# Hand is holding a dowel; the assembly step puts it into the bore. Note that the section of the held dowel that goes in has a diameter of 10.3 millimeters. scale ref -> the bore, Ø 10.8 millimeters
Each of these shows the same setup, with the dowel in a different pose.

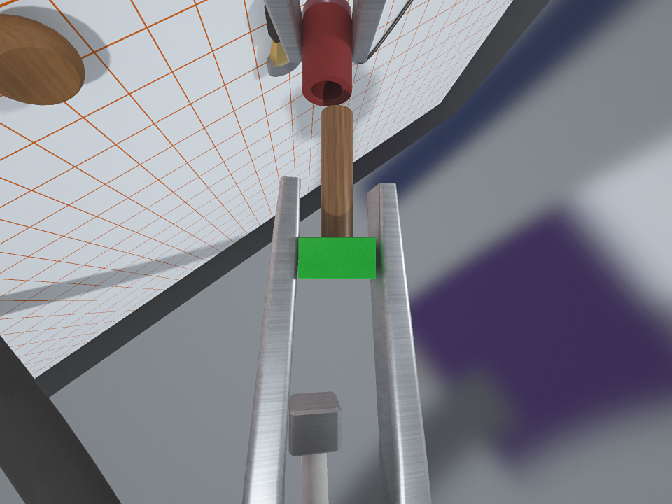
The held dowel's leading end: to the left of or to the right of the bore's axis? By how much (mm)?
3.3 mm right

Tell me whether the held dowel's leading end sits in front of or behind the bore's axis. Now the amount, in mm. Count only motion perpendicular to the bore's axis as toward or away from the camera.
4.9 mm in front

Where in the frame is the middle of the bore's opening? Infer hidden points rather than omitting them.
(327, 92)

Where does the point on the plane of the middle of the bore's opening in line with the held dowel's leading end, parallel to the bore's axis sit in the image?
(336, 83)

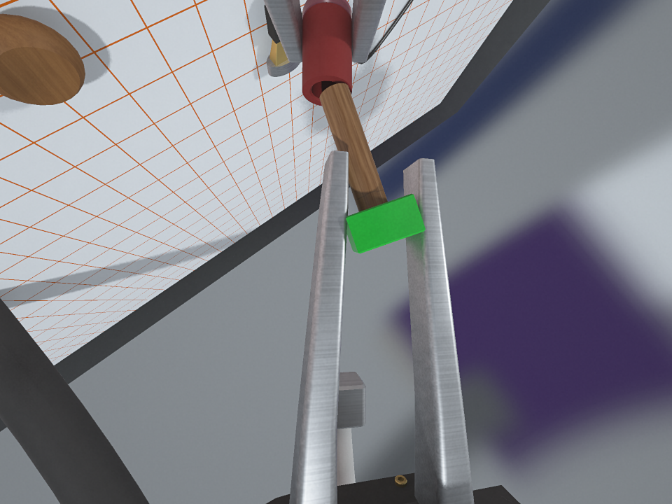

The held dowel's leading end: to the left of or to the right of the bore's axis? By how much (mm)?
2.4 mm right

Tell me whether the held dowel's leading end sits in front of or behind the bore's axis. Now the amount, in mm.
2.4 mm in front

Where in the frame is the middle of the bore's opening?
(327, 92)

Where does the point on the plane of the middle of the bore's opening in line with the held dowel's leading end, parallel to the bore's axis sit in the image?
(334, 87)

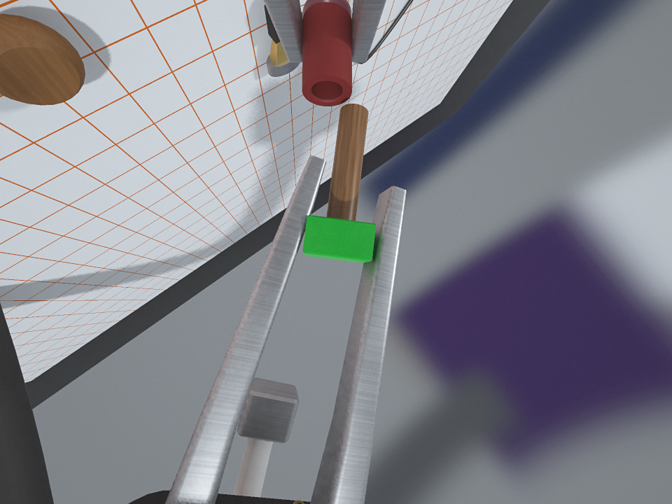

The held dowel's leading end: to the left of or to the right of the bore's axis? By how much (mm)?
9.6 mm right

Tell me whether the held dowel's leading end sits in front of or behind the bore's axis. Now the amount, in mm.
4.6 mm behind

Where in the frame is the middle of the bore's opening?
(327, 92)

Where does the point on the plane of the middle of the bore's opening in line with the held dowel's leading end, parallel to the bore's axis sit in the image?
(354, 99)

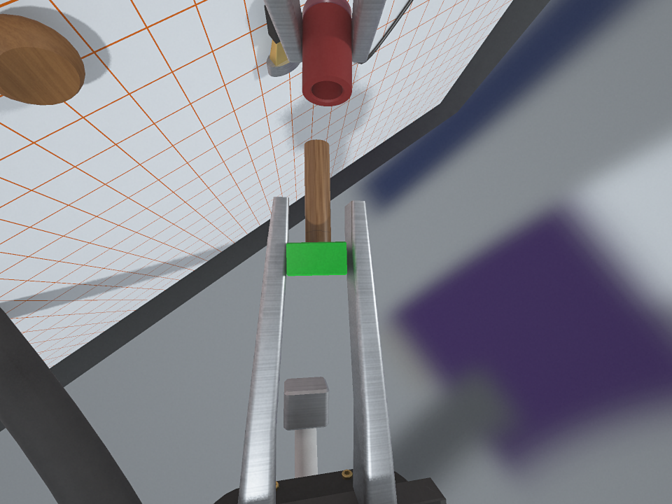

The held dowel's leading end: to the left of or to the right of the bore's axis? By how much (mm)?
3.8 mm left

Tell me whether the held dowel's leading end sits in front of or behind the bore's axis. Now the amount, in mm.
18.9 mm behind

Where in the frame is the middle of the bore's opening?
(327, 92)

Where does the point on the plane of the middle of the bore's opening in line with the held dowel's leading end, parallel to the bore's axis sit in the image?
(316, 120)

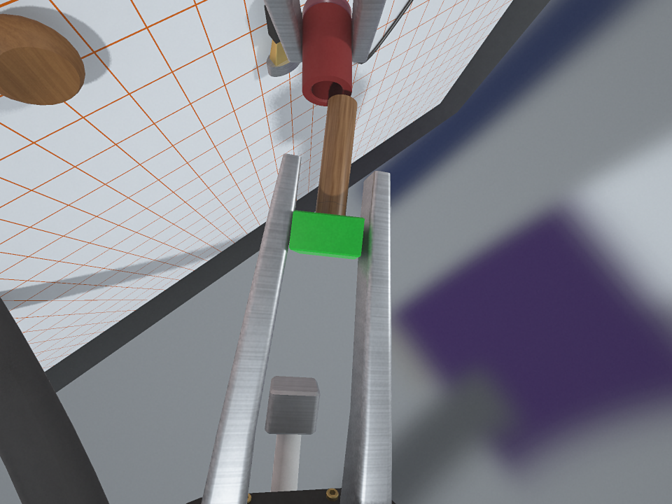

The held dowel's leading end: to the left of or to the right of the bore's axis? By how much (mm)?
5.4 mm right

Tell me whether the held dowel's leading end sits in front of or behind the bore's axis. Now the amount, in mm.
1.2 mm behind

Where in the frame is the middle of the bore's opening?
(327, 92)

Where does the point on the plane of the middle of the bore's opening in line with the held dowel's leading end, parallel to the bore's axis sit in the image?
(342, 94)

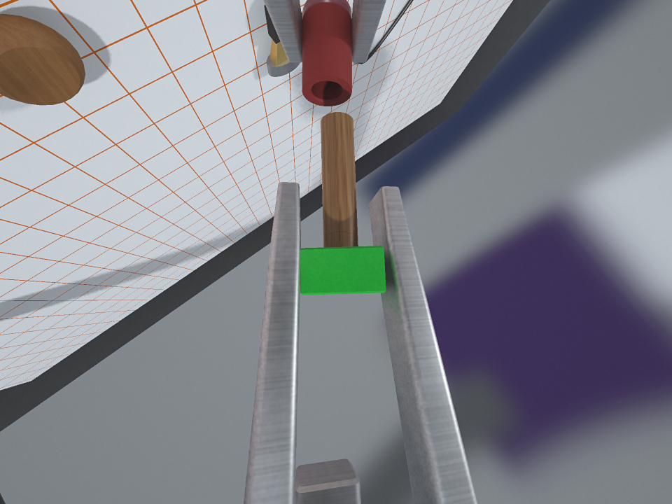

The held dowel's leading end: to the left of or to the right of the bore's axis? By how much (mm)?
3.3 mm right

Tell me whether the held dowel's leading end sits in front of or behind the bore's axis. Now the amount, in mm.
7.9 mm in front

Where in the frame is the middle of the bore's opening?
(327, 92)

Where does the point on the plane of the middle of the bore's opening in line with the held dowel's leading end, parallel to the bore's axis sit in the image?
(337, 77)

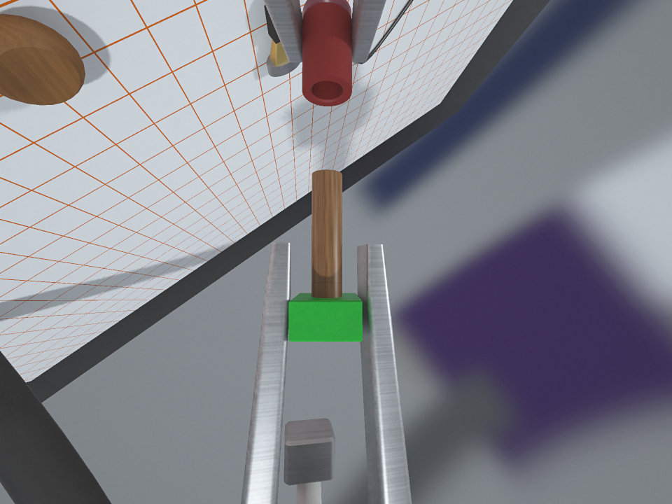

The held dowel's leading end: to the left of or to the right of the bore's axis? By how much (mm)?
0.0 mm

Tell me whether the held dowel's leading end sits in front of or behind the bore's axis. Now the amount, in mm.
0.0 mm

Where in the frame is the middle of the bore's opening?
(327, 92)

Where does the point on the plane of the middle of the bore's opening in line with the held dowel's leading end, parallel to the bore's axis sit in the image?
(327, 92)
